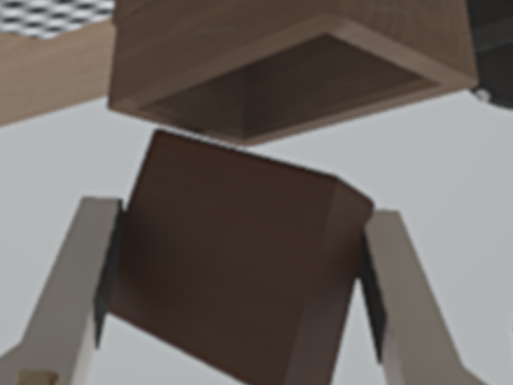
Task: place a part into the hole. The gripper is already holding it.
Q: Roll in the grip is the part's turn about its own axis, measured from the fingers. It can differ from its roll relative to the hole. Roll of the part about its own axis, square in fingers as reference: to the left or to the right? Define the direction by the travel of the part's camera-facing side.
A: left

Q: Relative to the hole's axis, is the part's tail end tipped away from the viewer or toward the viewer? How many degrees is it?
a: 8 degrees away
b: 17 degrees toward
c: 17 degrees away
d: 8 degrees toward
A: a

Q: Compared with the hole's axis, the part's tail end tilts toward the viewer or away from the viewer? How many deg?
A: away, 8 degrees

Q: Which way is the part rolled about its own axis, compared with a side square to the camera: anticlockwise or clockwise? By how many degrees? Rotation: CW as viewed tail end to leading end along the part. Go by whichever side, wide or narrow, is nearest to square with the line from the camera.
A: anticlockwise, 29 degrees

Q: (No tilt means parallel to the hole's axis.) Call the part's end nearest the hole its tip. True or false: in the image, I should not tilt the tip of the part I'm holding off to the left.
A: False

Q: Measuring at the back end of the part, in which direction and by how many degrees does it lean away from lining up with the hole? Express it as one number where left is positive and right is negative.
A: +17°

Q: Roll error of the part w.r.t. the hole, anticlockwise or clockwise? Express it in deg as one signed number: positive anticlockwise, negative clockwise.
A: -20

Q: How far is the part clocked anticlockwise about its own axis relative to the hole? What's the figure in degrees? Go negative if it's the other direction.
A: -20

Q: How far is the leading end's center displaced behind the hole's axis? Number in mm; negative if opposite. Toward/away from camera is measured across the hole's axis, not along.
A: 18.4

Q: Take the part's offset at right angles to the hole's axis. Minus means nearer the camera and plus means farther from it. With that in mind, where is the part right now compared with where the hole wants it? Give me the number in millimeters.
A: +18.4 mm

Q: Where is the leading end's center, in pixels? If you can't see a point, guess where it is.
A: (261, 161)

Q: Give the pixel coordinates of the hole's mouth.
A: (276, 97)

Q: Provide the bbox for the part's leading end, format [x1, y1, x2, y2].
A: [159, 127, 371, 198]

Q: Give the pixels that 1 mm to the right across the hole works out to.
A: 4.4

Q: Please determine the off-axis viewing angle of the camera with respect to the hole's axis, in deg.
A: 70 degrees

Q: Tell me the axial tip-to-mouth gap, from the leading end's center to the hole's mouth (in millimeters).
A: 9.8 mm

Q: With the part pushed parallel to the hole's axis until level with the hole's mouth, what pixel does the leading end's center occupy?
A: (261, 122)

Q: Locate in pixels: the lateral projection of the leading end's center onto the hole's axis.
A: (276, 140)
